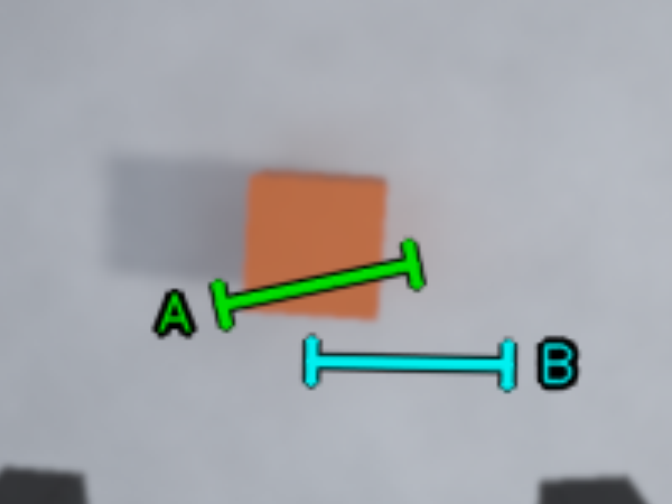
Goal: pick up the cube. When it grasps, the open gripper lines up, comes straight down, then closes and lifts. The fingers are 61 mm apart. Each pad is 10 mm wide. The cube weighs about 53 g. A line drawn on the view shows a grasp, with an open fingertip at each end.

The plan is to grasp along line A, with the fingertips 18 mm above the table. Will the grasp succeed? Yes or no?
Yes
